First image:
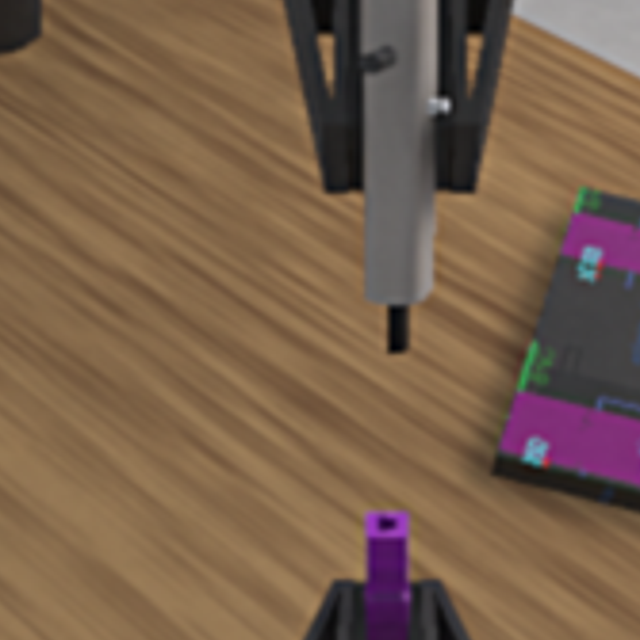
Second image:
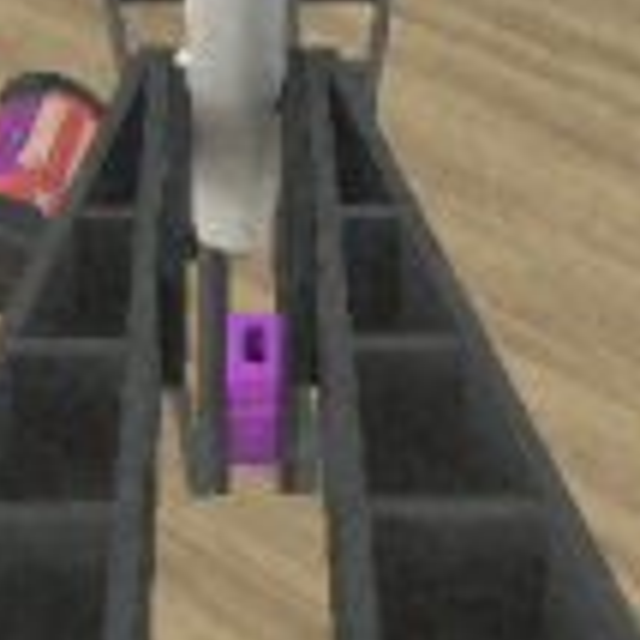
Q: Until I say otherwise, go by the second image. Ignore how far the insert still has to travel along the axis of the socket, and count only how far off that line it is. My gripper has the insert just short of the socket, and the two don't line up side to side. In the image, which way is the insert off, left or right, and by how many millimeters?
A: Left, 1 mm
